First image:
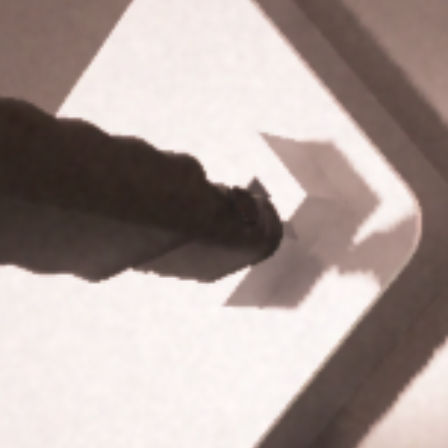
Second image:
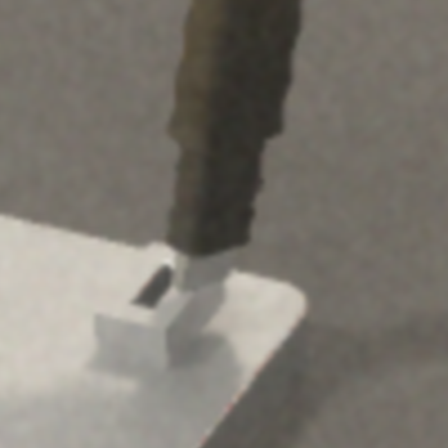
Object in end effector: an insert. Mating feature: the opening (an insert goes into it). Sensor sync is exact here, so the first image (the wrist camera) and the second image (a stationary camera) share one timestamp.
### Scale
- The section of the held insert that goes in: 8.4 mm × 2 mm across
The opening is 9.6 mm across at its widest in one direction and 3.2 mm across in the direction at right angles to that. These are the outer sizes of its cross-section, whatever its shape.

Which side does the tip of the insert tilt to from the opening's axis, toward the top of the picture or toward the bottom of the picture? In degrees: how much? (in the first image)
Down, 3 deg
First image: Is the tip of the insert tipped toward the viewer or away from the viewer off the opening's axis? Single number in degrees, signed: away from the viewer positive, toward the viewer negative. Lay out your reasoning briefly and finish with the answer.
If it were straight, the insert would be seen about 43° from end-on
It's seen about 30° from end-on
Its tail end leans 43 - 30 = 13° toward the viewer, so its tip points away from the viewer
Final answer: 13
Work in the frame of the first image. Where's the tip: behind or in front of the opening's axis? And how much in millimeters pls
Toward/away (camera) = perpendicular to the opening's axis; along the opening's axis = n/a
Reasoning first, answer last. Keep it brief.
The first image: tip at x=263, y=246, opening at x=238, y=219
The second image: tip at x=200, y=283, opening at x=158, y=285
Let g be the gap along the axis, d the offset away from the first image's camera, and s the offset downward in the first image
s ≈ 2.6 mm
In the first image it looks -2.9 mm out along the axis: 0.69 g + 0.72 d - 0.01 s = -2.9
In the second image it looks 5.3 mm across the axis (right is positive): -0.99 d + 0.14 s = 5.3
Solving: g = 1.0 mm, d = -5.0 mm
Final answer: In front, 5.0 mm
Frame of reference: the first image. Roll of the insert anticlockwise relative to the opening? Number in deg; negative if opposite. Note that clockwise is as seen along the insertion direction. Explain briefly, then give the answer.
Across its tip, its midline runs from x=260, y=238 to x=265, y=254
Matched to the opening, that would run from x=257, y=240 to x=268, y=252
So it's rolled about 23° clockwise
Final answer: -23
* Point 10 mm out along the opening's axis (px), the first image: x=168, y=209
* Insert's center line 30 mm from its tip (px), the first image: x=85, y=205
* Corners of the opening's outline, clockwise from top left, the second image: x=164, y=262, x=186, y=267, x=152, y=308, x=130, y=303
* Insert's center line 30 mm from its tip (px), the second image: x=234, y=78
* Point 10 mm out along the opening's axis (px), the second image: x=152, y=222
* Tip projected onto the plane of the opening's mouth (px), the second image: x=200, y=290
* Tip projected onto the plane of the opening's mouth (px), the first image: x=270, y=247
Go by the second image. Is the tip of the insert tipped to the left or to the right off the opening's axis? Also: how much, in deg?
Left, 12 deg
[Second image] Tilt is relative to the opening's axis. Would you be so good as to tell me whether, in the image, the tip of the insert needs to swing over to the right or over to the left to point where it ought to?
It needs to swing 12° over to the right.
